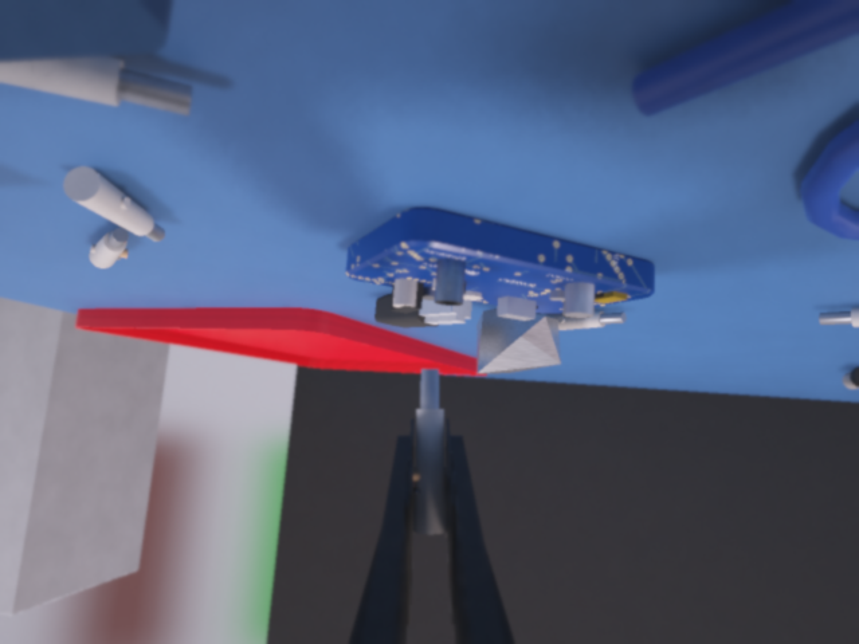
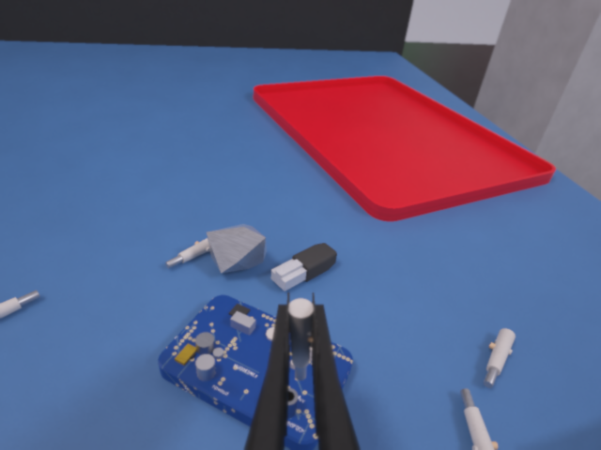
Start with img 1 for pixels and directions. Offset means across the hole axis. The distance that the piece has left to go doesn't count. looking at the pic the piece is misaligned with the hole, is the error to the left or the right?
to the left

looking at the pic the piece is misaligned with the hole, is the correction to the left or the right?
to the right

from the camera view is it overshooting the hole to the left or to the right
to the left

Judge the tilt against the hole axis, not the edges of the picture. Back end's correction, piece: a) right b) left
b

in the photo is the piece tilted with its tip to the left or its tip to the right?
left

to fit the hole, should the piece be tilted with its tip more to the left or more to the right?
right

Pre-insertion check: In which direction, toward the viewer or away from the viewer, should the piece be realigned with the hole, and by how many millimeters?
Away from the viewer, 2 mm

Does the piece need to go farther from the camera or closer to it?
Farther from the camera, by 2 mm.
